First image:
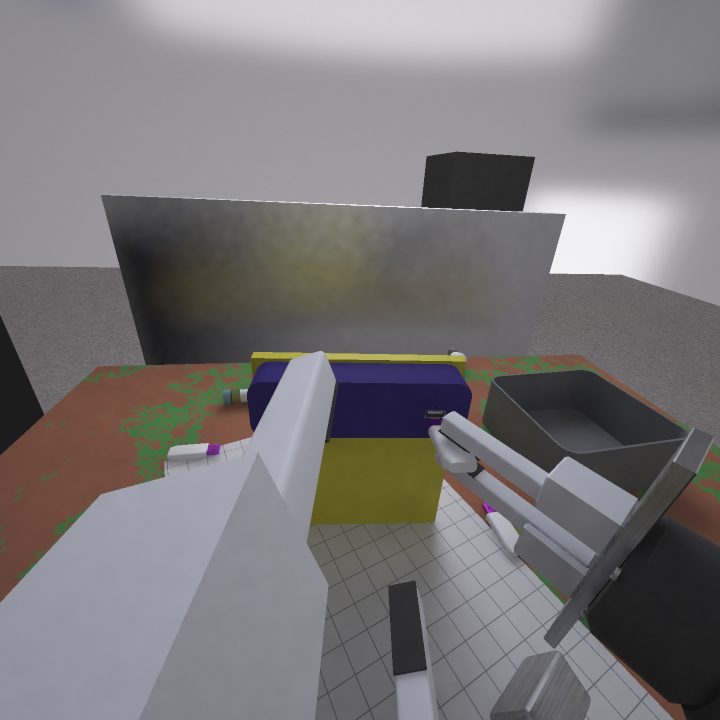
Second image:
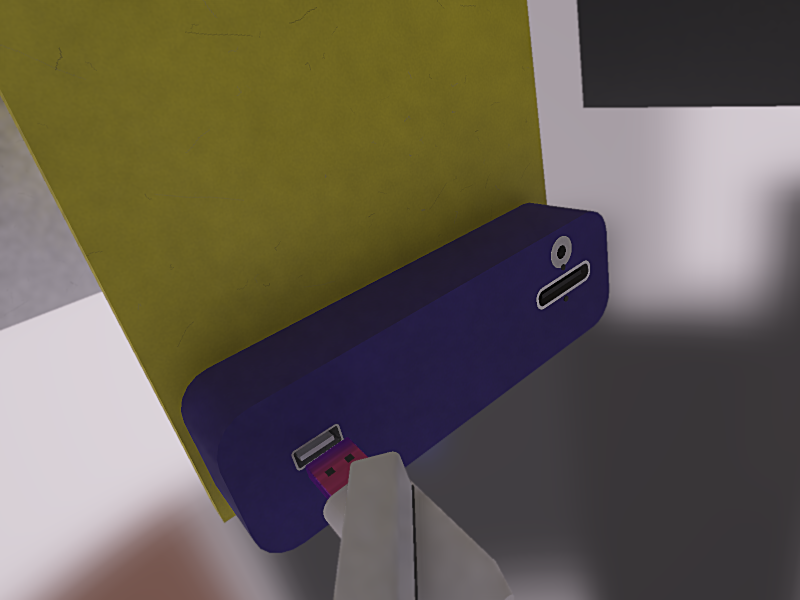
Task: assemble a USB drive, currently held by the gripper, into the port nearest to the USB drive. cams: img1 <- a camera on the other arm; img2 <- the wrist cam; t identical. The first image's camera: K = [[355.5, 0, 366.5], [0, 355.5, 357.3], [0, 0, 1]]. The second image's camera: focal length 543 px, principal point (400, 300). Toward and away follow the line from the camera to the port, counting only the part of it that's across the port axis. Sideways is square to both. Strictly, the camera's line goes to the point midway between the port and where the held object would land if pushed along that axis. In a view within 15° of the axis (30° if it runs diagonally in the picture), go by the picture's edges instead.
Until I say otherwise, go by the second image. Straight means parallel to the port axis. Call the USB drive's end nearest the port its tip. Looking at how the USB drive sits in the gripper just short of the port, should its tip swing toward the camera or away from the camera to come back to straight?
Its tip should swing 9° away from the camera.

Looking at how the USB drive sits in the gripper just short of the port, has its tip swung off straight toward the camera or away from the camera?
Its tip has swung 9° toward the camera.

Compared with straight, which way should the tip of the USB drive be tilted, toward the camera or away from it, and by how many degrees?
Away from the camera, 9°

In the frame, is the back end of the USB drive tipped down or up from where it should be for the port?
down

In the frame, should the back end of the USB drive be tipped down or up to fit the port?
up

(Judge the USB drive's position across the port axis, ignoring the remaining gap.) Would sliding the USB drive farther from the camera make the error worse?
No

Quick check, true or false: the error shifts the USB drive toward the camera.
True

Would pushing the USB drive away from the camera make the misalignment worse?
No
